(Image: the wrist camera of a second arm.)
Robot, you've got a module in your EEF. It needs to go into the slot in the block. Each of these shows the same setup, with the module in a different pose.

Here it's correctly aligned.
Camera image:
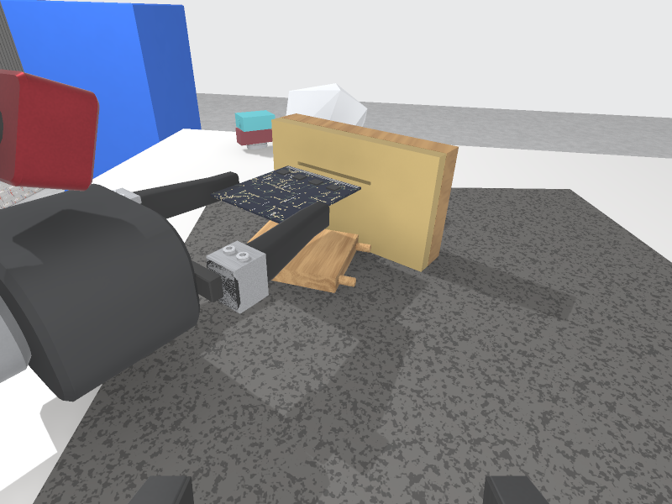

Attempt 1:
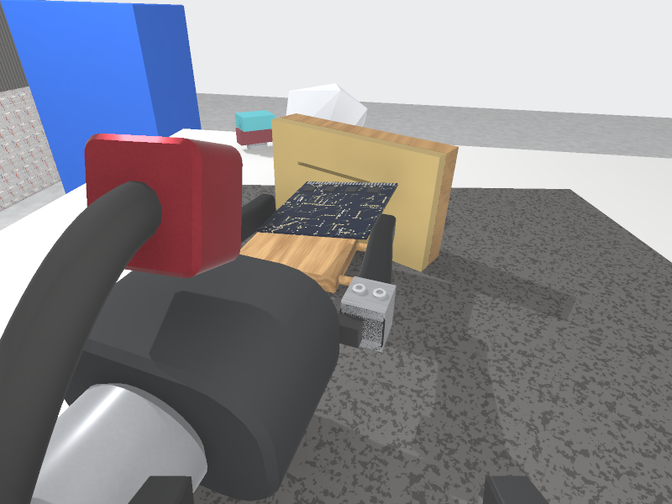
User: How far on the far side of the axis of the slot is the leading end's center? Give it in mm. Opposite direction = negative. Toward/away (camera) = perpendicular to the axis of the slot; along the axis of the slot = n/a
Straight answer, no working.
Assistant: -18.2
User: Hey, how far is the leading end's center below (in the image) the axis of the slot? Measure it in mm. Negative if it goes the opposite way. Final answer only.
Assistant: 11.4
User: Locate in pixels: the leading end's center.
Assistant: [350, 183]
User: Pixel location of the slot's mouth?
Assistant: [332, 172]
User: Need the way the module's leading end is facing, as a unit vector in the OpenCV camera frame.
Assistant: [0.35, -0.52, 0.78]

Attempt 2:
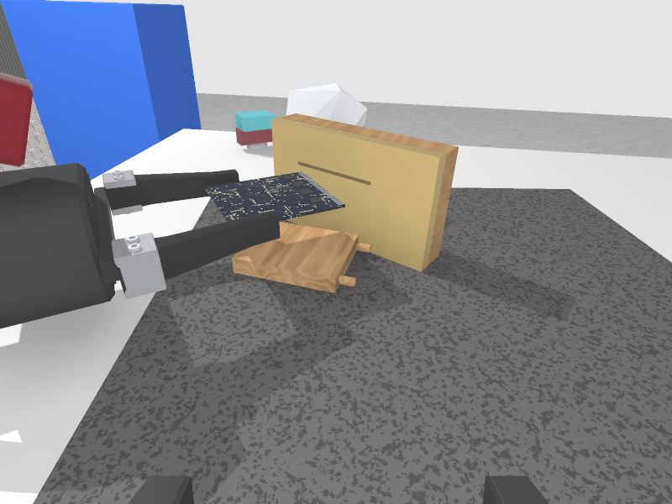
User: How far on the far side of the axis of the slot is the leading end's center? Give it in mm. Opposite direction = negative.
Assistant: -4.0
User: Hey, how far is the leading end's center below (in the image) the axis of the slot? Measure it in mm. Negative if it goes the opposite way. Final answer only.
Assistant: 6.3
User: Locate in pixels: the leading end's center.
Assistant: [321, 187]
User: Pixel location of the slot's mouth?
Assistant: [332, 172]
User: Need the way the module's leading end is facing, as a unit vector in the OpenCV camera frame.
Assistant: [0.88, -0.23, 0.42]
